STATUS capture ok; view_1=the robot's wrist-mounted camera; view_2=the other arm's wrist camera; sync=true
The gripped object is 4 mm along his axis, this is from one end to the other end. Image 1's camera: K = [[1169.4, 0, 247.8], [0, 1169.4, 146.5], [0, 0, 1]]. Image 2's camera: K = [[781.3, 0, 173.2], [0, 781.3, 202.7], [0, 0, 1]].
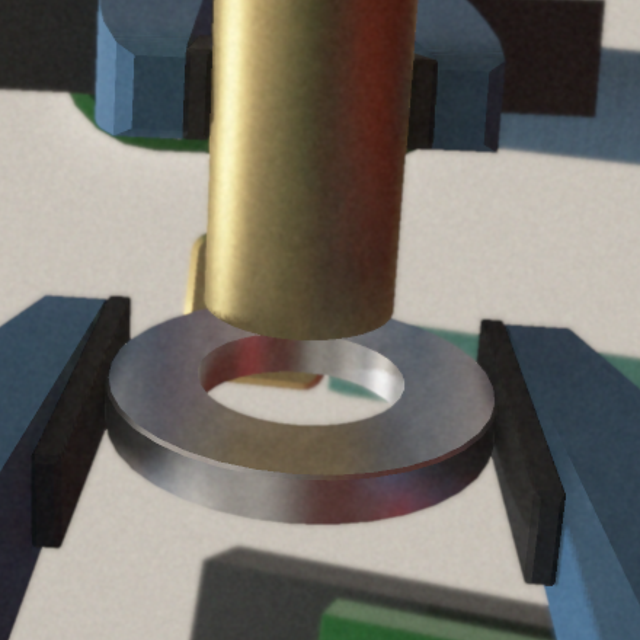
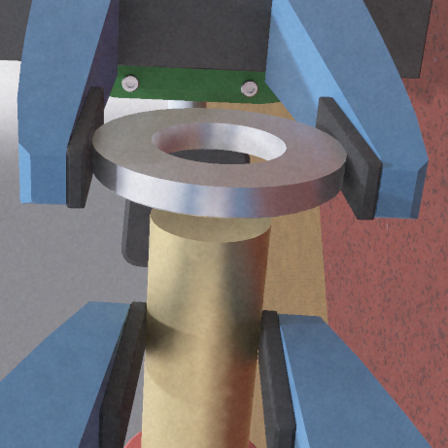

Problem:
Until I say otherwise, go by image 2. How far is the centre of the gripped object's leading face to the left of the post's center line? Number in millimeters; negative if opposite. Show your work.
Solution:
Leading end at [216, 169], post at [210, 216]
Gap along the axis ≈ 6.7 mm
Pushed straight on, it lands at [213, 211]
Its miss has a component of 2.6 px to the right
Scale that way ≈ 6.74 px/mm
Offset = 2.6 / 6.74 = 0.4 mm
Final answer: -0.4

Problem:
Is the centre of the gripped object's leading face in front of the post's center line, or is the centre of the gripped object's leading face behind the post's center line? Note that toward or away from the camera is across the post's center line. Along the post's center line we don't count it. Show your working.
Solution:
Leading end at [216, 169], post at [210, 216]
Gap along the axis ≈ 6.7 mm
Pushed straight on, it lands at [213, 211]
Its miss has a component of 4.8 px away from the viewer
Scale that way ≈ 2.63 px/mm
Offset = 4.8 / 2.63 = 1.8 mm
Final answer: behind

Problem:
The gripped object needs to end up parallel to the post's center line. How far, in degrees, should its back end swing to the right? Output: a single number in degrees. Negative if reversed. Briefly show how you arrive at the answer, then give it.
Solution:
Leading end at [216, 169]
10 mm back along its center line: [221, 103]
If it were straight, that would be at [221, 103]
The difference has a component of 0.0 px to the left
At about 7.08 px/mm, that's 0.0 / 7.08 = 0.0 mm
Its back end leans asin(0.0 / 10) = 0° that way
Final answer: 0
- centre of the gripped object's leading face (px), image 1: [300, 375]
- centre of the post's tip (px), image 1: [299, 301]
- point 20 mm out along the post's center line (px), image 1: [288, 490]
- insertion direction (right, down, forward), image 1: [0.04, -0.97, -0.25]
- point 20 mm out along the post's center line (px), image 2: [220, 83]
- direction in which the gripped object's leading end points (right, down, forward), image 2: [-0.05, 0.92, 0.38]
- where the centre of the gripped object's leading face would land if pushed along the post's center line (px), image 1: [304, 308]
